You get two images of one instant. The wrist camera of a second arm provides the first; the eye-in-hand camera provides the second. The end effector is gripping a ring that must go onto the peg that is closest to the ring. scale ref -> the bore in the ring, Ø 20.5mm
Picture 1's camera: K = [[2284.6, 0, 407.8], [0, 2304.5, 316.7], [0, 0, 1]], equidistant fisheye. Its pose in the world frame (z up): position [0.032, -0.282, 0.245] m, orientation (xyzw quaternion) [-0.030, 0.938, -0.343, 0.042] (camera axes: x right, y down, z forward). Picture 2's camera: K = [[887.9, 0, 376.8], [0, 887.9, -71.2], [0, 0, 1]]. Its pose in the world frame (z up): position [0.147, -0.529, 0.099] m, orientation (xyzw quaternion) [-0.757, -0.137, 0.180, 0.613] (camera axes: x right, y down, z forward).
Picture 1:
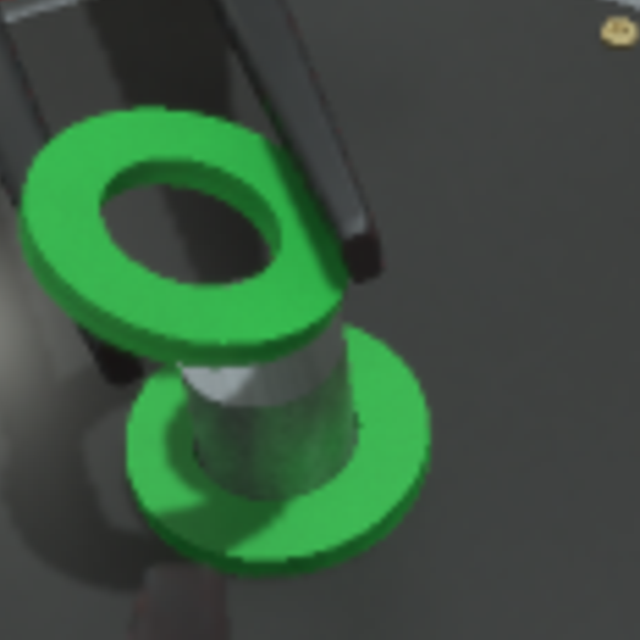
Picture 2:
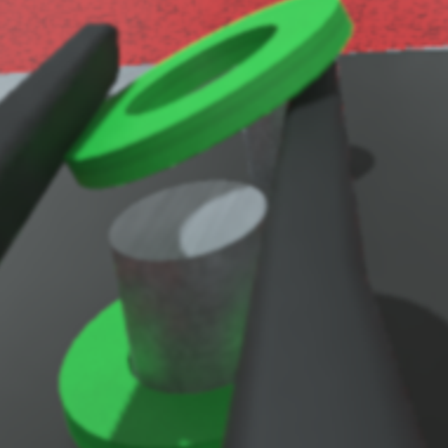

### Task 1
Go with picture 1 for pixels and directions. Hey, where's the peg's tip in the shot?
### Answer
(260, 340)
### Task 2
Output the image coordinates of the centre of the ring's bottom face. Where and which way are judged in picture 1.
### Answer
(183, 247)
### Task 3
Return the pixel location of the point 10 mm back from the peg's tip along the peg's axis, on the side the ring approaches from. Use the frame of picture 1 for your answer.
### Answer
(251, 282)
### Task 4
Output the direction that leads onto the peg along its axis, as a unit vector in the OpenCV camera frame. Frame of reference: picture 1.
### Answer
[0.06, 0.65, 0.76]
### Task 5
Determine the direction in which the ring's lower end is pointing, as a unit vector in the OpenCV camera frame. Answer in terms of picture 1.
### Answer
[-0.28, 0.70, 0.66]
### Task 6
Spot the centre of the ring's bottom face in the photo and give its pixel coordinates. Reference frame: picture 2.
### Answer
(218, 96)
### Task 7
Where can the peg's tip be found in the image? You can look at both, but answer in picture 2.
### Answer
(188, 217)
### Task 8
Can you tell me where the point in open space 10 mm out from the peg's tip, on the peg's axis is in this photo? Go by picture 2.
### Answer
(177, 143)
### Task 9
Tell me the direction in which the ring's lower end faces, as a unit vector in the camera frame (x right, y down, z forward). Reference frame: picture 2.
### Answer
[0.45, 0.88, 0.15]
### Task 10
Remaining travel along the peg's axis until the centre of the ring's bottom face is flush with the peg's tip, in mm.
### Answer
16.5 mm
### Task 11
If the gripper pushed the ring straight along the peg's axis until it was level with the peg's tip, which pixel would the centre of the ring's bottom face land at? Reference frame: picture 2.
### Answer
(236, 221)
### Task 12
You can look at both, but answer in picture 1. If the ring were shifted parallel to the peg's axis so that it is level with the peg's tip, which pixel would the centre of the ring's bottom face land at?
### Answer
(201, 343)
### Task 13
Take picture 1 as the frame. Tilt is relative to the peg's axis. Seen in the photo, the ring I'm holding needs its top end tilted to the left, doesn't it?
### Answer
Yes
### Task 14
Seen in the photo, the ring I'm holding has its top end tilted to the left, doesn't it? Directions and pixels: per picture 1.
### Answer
No
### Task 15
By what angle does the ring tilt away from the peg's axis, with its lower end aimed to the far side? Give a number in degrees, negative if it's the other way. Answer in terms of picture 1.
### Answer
-3
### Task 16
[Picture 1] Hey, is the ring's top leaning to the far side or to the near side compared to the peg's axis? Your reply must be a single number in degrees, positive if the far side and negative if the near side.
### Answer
3
